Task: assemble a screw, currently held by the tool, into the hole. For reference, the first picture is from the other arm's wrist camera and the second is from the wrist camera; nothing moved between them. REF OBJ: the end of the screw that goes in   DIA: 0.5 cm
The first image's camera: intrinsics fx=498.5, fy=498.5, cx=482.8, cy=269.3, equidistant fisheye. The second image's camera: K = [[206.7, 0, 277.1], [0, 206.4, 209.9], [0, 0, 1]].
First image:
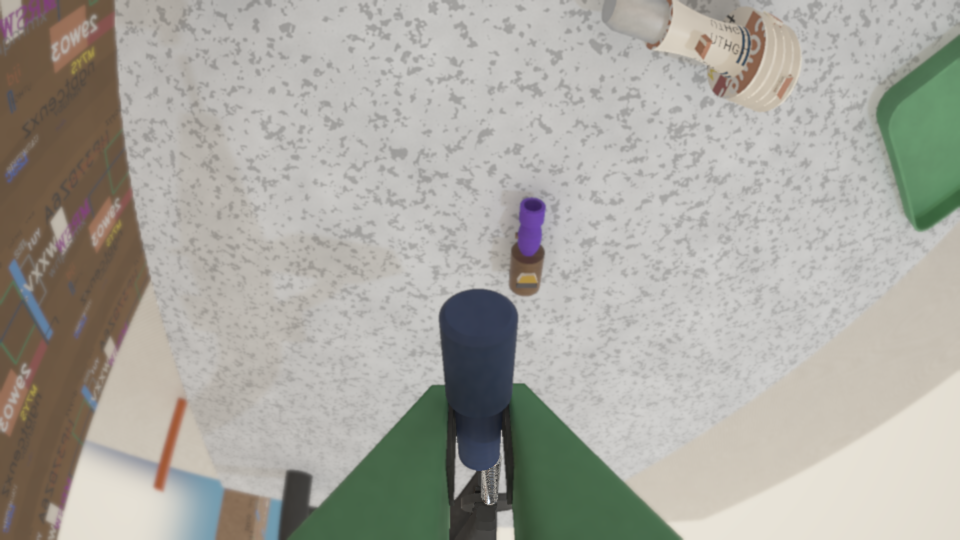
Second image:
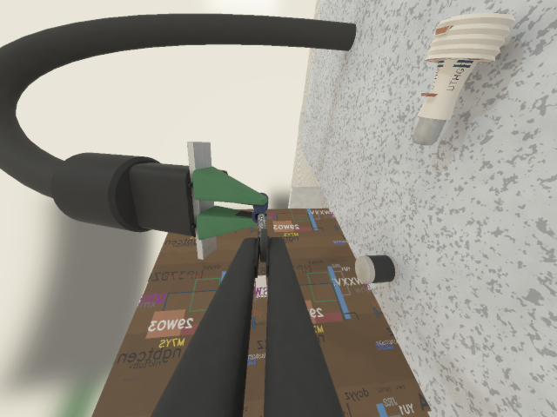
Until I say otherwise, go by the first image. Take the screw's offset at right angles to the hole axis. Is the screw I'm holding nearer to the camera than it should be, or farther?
It's farther than it should be.

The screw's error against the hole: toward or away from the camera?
Away

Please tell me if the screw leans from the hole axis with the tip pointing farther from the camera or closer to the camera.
Closer

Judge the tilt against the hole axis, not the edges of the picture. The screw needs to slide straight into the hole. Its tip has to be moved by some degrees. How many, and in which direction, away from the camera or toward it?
5 degrees, away from the camera.
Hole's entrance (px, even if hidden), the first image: (479, 452)
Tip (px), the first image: (492, 456)
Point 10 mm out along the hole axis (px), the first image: (479, 470)
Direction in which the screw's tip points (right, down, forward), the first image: [0.01, -0.69, -0.72]
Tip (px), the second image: (261, 216)
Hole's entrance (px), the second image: (258, 217)
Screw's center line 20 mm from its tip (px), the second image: (262, 229)
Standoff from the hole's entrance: 6.9 mm
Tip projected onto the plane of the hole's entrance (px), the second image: (261, 213)
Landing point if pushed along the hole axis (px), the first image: (492, 443)
